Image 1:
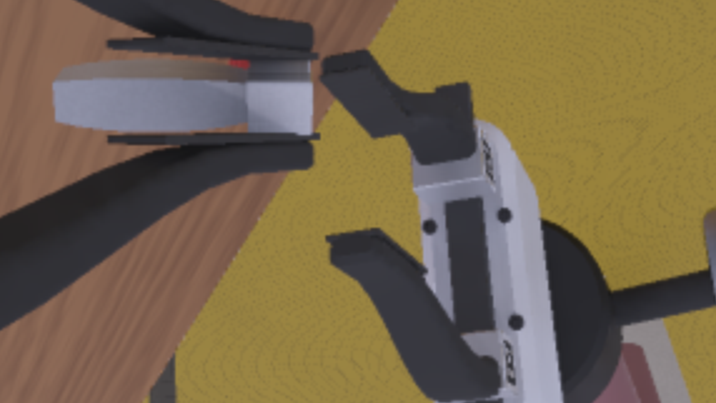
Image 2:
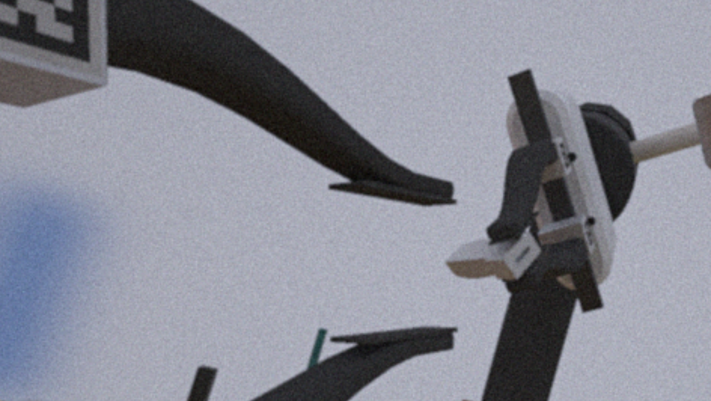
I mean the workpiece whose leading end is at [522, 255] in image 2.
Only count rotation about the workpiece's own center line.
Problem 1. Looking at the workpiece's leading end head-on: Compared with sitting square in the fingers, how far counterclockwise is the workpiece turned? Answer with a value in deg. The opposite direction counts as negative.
18.2

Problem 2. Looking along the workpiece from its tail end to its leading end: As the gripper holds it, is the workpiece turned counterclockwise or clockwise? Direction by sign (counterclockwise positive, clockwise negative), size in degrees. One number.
-18.2

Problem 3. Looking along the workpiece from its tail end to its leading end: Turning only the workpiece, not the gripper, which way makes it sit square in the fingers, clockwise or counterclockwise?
Counterclockwise

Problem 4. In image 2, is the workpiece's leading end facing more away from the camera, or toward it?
Toward
